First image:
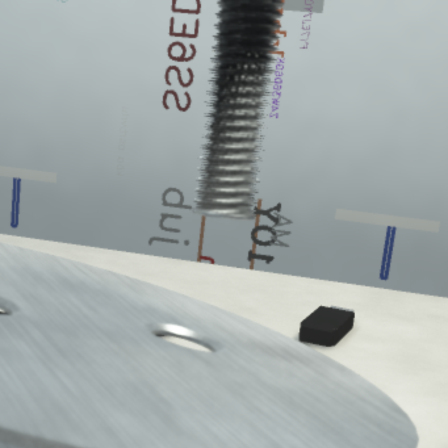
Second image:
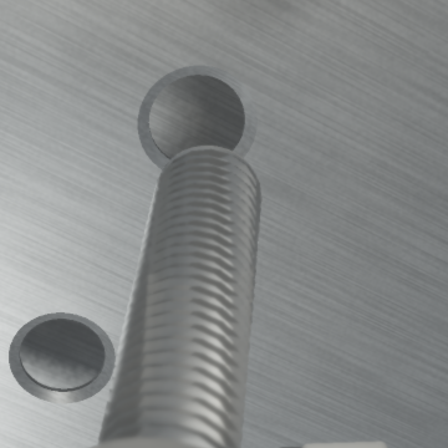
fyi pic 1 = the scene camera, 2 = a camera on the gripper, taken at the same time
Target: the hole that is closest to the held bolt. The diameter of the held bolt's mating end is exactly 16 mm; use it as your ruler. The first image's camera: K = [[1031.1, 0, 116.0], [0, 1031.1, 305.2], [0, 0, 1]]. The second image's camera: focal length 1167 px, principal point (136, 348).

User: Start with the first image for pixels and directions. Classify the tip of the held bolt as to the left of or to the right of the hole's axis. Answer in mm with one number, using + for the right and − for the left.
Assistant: 1

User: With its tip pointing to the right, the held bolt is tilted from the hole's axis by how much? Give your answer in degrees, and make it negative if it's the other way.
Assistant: 9

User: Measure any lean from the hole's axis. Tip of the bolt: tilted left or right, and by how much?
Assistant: Right by 9°

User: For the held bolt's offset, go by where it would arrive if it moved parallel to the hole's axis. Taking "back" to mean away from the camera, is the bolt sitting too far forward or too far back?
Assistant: too far back

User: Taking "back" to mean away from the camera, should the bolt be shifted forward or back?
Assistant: forward

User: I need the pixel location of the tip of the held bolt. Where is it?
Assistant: (223, 216)

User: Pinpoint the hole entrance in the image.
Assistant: (184, 337)

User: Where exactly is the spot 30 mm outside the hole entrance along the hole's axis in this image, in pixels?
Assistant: (219, 220)

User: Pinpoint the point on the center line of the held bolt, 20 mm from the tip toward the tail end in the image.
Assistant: (233, 132)

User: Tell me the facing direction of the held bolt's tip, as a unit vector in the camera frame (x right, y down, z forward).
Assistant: [-0.11, 0.98, 0.18]

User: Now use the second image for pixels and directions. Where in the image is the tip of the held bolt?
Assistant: (208, 191)

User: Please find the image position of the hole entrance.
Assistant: (197, 124)

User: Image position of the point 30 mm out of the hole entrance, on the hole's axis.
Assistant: (208, 194)

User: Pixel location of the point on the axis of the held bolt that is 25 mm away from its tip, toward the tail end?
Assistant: (194, 282)

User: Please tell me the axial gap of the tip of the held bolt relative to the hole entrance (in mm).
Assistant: 31

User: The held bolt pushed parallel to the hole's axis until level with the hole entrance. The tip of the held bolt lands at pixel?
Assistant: (197, 118)

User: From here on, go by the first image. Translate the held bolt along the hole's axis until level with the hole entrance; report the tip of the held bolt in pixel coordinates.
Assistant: (187, 337)

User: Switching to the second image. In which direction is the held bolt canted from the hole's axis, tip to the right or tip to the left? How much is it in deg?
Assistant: 8° right

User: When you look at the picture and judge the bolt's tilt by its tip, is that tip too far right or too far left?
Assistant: The tip is too far right.
